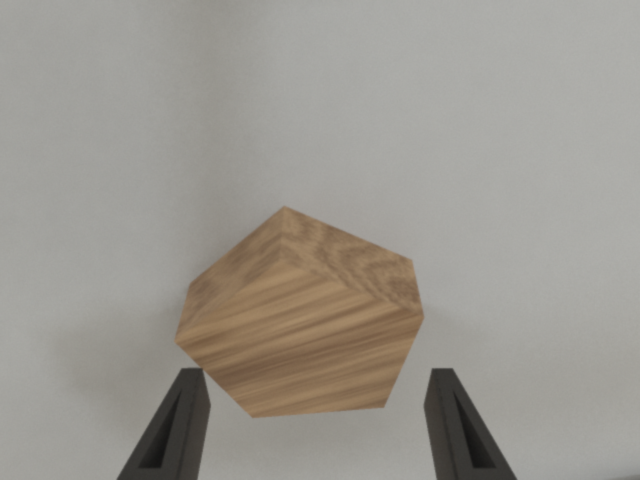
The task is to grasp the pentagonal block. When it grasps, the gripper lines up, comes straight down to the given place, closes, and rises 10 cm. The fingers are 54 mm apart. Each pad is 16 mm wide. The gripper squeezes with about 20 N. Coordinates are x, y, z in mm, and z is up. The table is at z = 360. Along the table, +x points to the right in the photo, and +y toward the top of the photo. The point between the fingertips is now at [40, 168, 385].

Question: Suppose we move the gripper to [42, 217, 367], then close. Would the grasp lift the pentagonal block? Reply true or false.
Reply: false

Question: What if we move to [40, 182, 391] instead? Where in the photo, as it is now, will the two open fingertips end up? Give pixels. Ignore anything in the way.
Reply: [192, 372] and [438, 372]

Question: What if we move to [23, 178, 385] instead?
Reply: [129, 363] and [360, 363]

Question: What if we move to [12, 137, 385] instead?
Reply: [125, 452] and [316, 452]

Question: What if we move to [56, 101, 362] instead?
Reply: [288, 444] and [438, 444]

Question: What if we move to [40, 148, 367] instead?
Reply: [226, 378] and [408, 378]

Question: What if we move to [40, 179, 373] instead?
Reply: [209, 321] and [425, 321]
